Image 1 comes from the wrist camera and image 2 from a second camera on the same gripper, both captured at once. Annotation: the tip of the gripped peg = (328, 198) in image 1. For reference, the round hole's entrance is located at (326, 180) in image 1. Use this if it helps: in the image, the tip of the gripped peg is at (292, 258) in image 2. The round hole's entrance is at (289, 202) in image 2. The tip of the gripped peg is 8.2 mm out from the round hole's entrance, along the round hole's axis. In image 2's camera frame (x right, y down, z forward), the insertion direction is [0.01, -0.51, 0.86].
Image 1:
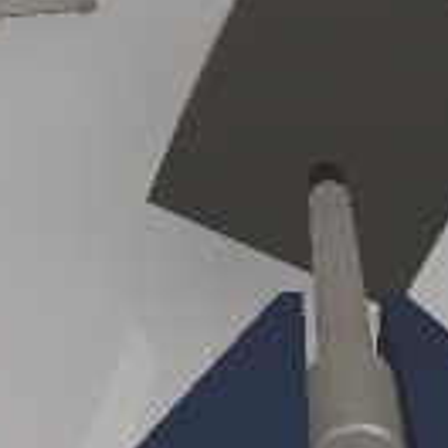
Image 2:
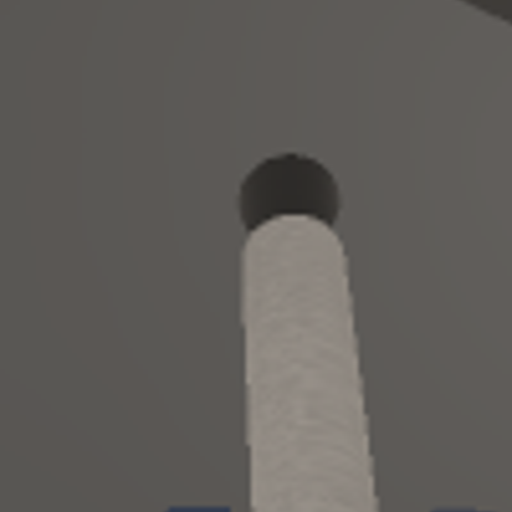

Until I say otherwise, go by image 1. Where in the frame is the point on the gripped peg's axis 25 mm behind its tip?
(336, 265)
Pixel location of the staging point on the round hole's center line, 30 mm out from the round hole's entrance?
(335, 256)
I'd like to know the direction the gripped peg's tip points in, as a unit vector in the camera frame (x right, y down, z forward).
[0.01, -0.44, 0.90]
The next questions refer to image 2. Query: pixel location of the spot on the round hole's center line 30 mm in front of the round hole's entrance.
(308, 439)
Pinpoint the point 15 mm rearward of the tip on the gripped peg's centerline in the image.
(303, 378)
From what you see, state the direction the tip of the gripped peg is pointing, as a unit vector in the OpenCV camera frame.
[0.01, -0.51, 0.86]
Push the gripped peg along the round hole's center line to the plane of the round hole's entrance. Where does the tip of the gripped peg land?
(288, 201)
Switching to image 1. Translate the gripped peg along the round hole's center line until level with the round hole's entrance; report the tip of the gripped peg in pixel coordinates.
(326, 181)
